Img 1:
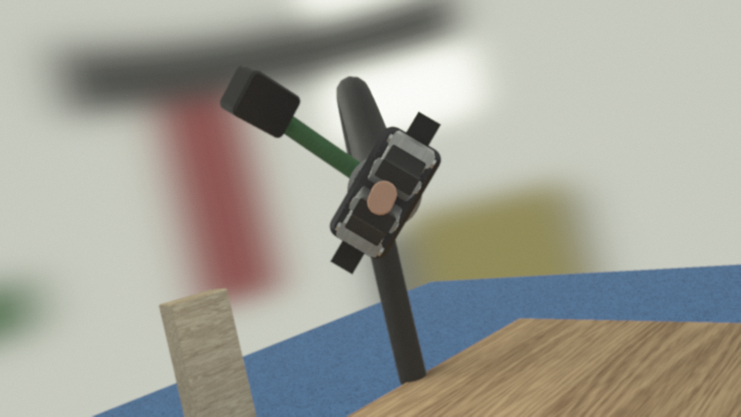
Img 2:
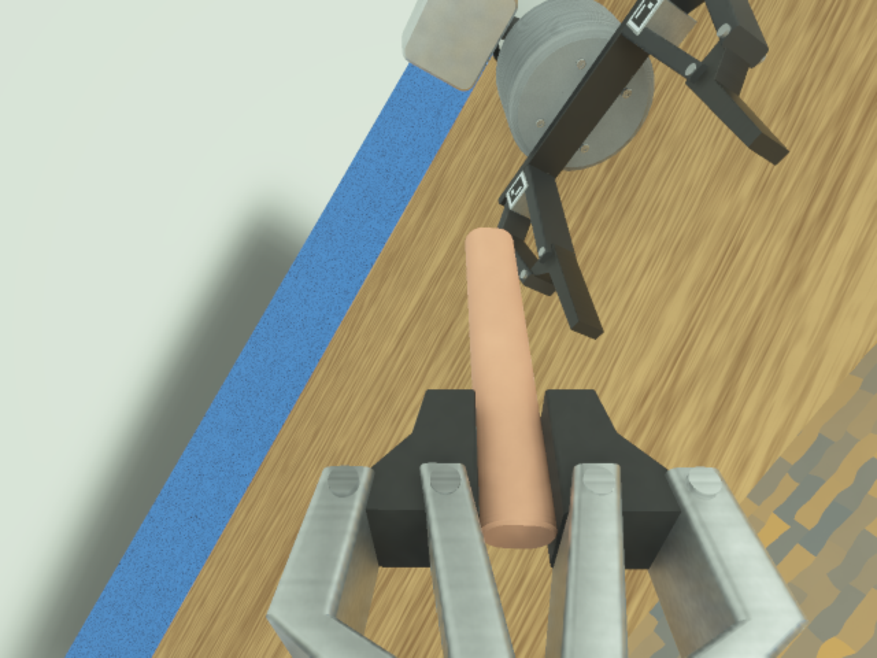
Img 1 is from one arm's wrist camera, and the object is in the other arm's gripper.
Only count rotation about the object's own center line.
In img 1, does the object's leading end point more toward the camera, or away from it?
toward

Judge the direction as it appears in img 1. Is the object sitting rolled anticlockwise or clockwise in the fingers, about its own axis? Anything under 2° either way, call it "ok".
anticlockwise

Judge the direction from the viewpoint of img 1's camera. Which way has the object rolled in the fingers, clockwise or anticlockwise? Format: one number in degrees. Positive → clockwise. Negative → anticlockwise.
-7

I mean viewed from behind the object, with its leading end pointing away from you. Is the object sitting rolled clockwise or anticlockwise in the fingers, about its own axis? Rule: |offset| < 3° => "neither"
clockwise
